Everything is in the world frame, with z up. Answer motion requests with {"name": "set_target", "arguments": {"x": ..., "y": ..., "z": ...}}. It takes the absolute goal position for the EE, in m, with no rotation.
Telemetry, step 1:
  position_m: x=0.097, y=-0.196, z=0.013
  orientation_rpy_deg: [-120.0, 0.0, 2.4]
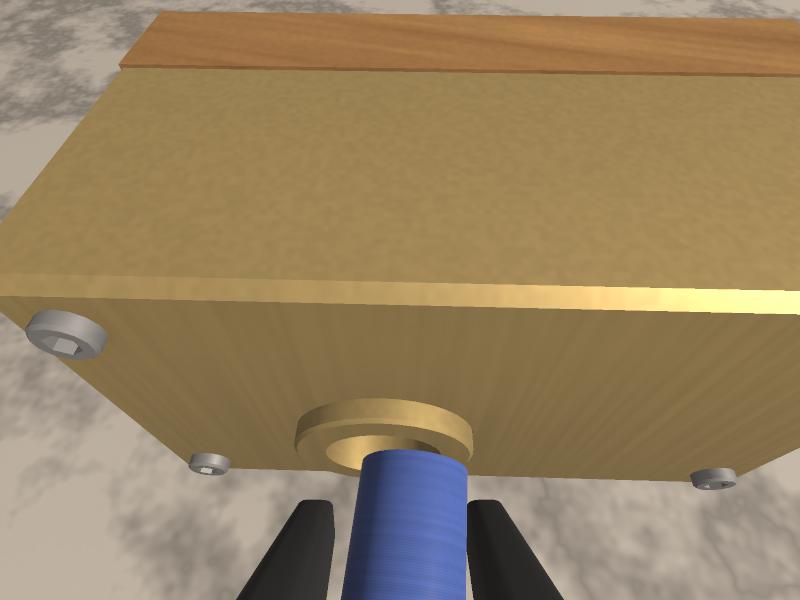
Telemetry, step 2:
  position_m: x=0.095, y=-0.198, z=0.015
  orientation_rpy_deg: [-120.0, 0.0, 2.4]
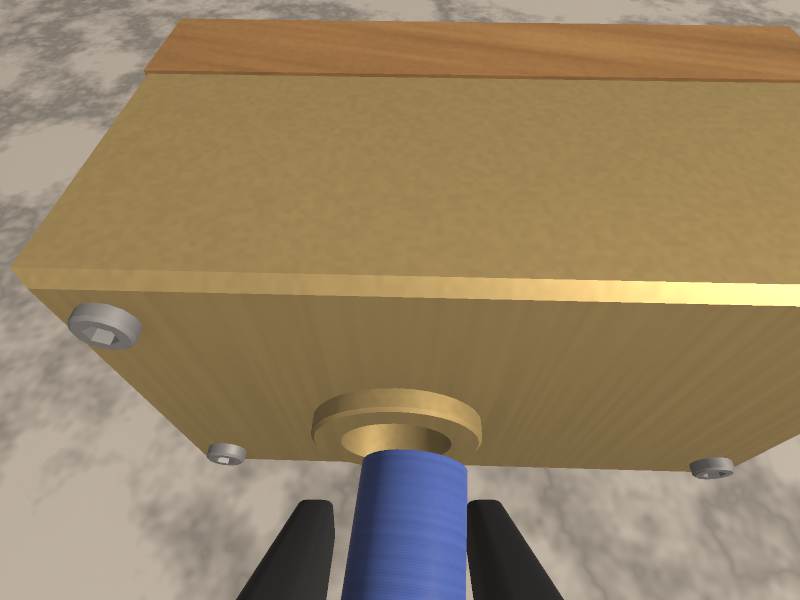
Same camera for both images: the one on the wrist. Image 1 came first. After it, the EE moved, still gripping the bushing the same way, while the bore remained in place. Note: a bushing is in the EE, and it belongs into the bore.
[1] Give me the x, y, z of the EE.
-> x=0.095, y=-0.198, z=0.015
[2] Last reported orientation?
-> [-120.0, 0.0, 2.4]
